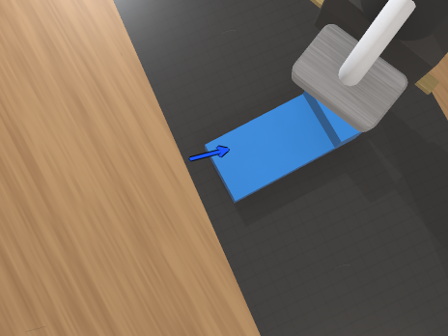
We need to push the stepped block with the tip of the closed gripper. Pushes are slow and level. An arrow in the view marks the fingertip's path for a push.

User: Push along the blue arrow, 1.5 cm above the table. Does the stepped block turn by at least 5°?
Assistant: No

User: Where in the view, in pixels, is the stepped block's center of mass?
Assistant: (292, 135)

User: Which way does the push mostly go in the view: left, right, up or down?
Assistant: right
